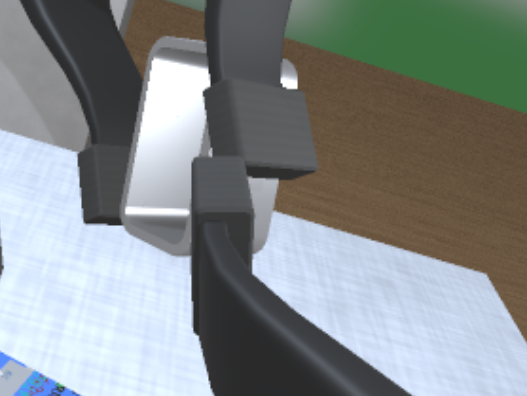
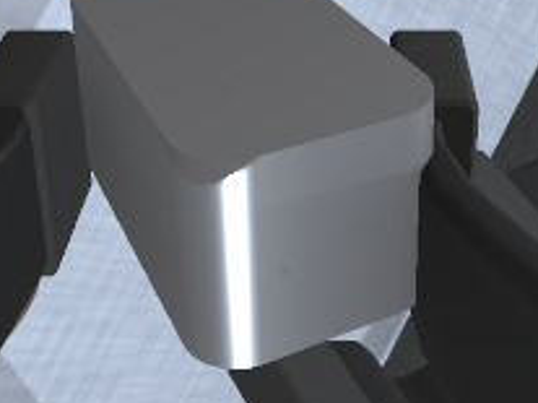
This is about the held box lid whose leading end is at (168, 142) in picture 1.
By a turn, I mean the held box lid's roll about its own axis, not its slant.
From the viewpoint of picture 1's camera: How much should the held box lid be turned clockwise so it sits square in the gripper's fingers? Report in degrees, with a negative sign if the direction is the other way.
-27.8
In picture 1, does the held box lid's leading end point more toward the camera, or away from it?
toward
